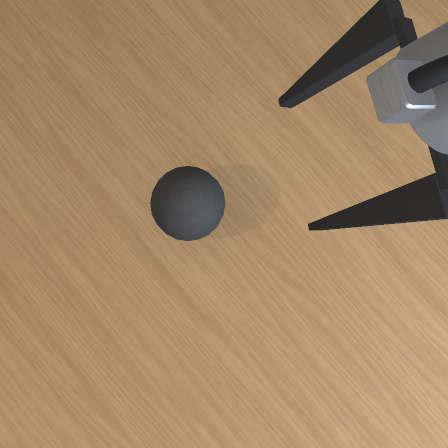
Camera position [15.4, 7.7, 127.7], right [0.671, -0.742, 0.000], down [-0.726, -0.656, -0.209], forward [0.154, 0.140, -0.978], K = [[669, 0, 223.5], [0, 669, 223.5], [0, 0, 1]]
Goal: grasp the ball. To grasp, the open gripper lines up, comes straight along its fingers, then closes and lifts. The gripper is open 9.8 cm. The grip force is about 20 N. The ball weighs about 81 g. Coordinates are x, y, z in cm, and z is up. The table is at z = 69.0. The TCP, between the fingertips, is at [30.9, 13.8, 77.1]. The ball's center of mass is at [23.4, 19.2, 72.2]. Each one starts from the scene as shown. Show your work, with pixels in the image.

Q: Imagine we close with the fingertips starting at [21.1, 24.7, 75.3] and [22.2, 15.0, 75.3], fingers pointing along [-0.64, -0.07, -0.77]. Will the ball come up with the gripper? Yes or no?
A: Open fingertips: [116, 170] and [213, 239]
Their height above the table: 6.3 cm
Way in: clear.
The fingers overlap it by 0.6 cm from their tips.
They meet a corner or a slope.
That's too steep for friction to hold.
Answer: No

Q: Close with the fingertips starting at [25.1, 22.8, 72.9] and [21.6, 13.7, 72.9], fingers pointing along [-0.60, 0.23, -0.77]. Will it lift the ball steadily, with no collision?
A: Open fingertips: [168, 159] and [220, 261]
Their height above the table: 3.9 cm
Way in: clear.
The fingers overlap it by 2.5 cm from their tips.
Width at the pads: 6.1 cm
Once gripped, the pads press on it about 15° from head-on.
Weight: about 81 g
Center of mass: [187, 203]
The pads can hold that.
Answer: Yes
